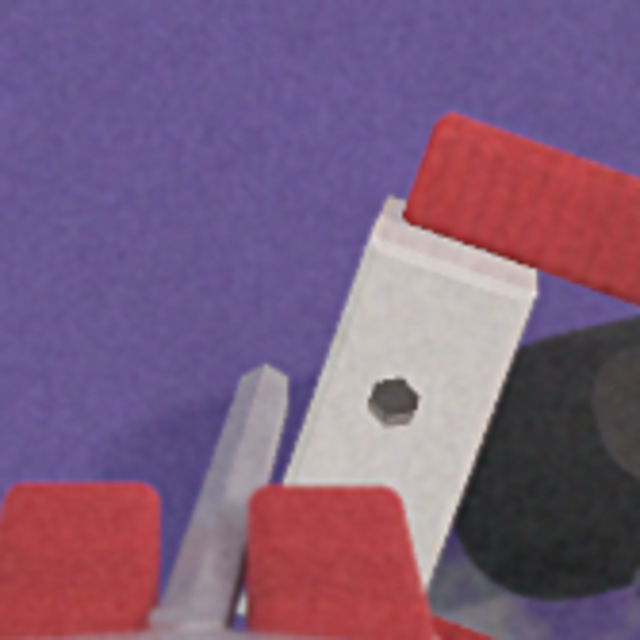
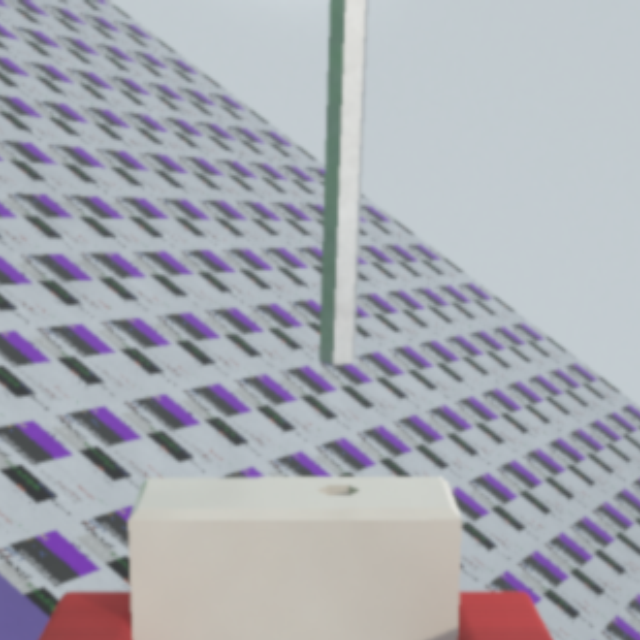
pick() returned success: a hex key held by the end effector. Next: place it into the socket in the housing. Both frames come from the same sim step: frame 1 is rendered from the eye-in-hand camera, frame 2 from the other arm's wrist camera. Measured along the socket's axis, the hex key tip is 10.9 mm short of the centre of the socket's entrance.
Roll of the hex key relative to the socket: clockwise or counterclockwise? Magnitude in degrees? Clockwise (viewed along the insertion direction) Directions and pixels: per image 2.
18 deg counterclockwise
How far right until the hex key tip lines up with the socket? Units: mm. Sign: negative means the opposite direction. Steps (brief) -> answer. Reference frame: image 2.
Tip at [336, 362], socket at [338, 490]
Gap along the axis ≈ 10.9 mm
Pushed straight in, it lands at [336, 466]
Its miss has a component of 2.5 px left
Scale that way ≈ 9.92 px/mm
Offset = 2.5 / 9.92 = 0.3 mm
=> +0.3
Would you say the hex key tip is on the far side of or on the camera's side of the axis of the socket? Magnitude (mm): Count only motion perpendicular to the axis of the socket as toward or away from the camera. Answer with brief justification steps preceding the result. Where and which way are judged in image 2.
Tip at [336, 362], socket at [338, 490]
Gap along the axis ≈ 10.9 mm
Pushed straight in, it lands at [336, 466]
Its miss has a component of 23.7 px away from the camera
Scale that way ≈ 2.58 px/mm
Offset = 23.7 / 2.58 = 9.2 mm
=> 9.2 mm to the far side
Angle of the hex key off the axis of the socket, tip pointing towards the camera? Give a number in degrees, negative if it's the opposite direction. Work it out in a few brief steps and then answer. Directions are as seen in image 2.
If it were straight, the hex key would be seen about 79° from end-on
It's seen about 77° from end-on
Its back end leans 79 - 77 = 2° towards the camera, so its tip points away from the camera
=> -2
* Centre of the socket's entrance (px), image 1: [393, 402]
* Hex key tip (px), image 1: [264, 389]
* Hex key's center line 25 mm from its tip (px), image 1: [244, 459]
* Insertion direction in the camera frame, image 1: [0.15, -0.21, 0.97]
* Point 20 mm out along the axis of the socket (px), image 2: [339, 284]
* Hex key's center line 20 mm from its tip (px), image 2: [343, 159]
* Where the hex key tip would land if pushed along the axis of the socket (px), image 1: [279, 362]
